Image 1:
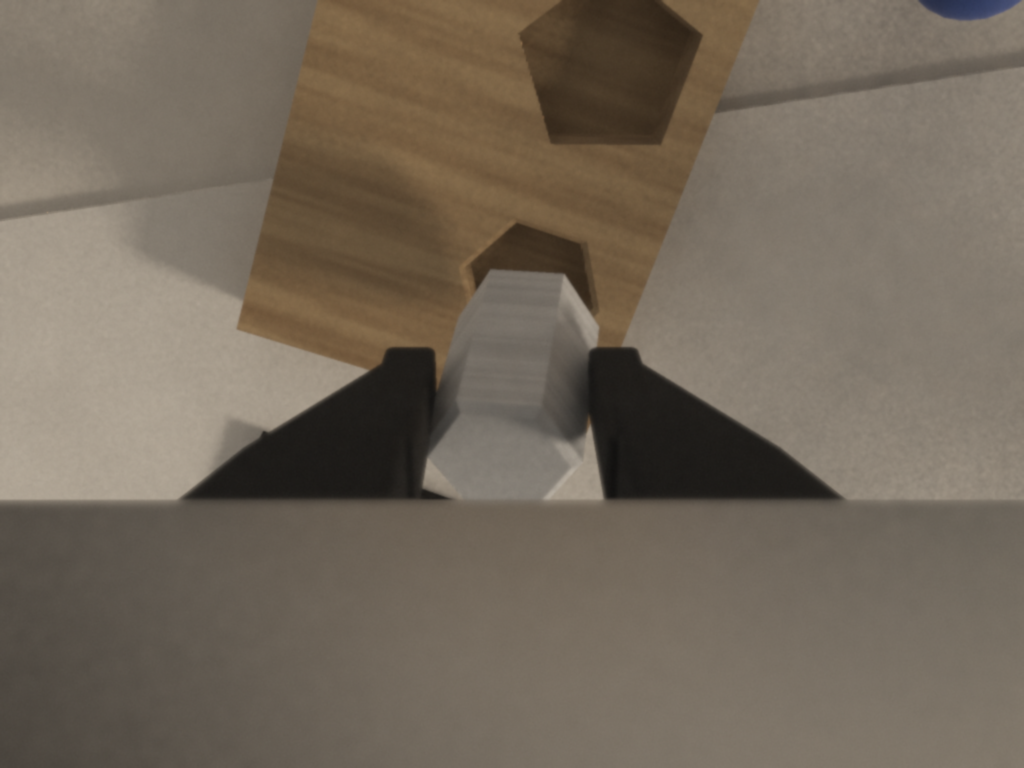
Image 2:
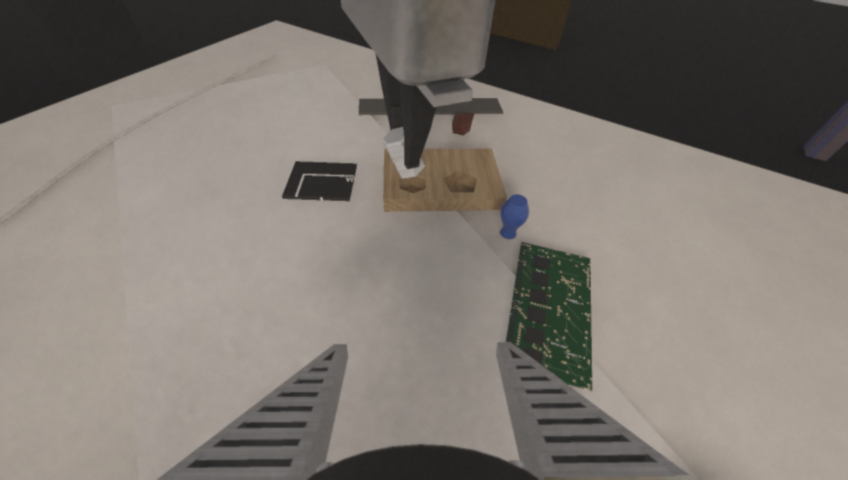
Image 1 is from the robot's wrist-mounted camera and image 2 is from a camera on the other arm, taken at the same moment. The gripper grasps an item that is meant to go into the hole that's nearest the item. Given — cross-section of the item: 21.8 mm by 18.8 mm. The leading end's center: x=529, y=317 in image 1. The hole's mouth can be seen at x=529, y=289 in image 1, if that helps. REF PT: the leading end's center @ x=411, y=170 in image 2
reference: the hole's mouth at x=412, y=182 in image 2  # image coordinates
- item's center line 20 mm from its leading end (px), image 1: x=511, y=404
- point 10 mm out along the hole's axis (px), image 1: x=530, y=307
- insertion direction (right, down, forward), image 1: [0.00, -0.37, 0.93]
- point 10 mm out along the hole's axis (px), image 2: x=412, y=172
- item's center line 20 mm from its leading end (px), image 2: x=401, y=148
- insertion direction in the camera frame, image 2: [-0.04, 0.66, 0.75]
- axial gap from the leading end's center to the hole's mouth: 12.2 mm
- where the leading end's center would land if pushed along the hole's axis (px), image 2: x=411, y=182
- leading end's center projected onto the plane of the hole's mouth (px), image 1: x=528, y=294

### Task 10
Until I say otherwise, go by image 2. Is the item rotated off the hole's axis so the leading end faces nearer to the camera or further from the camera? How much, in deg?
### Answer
0.3° nearer

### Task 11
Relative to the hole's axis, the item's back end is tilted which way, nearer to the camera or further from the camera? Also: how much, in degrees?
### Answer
0.3° further

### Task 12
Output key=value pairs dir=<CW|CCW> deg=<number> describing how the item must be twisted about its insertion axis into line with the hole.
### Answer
dir=CW deg=18.5

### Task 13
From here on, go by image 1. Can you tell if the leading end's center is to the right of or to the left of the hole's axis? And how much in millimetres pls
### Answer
0.3 mm left

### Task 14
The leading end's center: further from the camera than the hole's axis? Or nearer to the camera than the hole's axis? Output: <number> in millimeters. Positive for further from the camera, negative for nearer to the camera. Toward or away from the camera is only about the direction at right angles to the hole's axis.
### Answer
0.8

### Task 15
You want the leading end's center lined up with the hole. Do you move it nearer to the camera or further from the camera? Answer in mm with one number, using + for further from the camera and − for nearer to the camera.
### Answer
-0.8
